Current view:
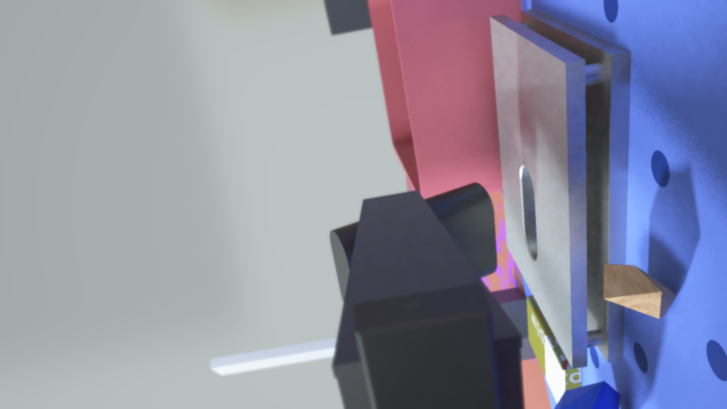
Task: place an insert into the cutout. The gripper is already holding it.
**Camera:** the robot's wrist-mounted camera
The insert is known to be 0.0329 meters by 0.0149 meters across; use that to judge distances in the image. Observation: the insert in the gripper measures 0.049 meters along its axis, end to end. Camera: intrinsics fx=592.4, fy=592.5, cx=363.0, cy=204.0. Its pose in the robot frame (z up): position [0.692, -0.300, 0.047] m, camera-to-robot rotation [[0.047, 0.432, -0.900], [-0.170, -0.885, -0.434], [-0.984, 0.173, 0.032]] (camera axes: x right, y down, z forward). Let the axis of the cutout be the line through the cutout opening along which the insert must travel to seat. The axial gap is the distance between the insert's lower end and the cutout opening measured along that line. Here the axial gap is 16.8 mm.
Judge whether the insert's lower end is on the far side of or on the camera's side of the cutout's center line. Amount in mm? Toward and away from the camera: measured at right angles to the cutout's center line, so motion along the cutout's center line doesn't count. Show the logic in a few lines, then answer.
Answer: Leading end at (482, 228), cutout at (528, 214)
Gap along the axis ≈ 16.8 mm
Pushed straight in, it lands at (533, 220)
Its miss has a component of 3.9 px towards the camera
Scale that way ≈ 0.73 px/mm
Offset = 3.9 / 0.73 = 5.3 mm
Answer: Camera's side, 5.3 mm
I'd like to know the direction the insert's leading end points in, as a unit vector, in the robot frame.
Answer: [-0.35, -0.02, -0.94]
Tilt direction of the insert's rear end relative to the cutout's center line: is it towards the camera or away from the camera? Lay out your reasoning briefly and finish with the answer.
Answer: If it were straight, the insert would be seen about 81° from end-on
It's seen about 63° from end-on
Its rear end leans 81 - 63 = 18° towards the camera, so its leading end points away from the camera
Answer: Towards
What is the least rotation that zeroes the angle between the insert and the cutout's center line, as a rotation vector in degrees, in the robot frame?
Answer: [1, -20, 0]
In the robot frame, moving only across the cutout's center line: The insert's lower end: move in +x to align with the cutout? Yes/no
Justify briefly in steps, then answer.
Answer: Move down in the image ≈ -2.3 mm, along [0.50, -0.87, 0.00]
Move away from the camera ≈ 5.4 mm, along [-0.87, -0.50, 0.00]
x: -2.3 × 0.5 + 5.4 × -0.87 = -5.8 mm
Answer: No
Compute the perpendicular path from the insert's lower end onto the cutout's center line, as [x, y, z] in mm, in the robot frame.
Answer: [-5.8, -0.7, 0.0]
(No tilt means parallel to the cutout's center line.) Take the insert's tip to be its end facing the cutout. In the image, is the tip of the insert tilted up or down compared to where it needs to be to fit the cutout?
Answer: up
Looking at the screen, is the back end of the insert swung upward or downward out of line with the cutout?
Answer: downward
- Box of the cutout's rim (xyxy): [520, 166, 536, 259]
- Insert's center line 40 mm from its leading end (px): (371, 269)
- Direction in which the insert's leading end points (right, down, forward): [0.91, -0.30, 0.29]
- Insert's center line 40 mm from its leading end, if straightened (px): (362, 249)
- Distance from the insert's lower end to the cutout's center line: 5.8 mm
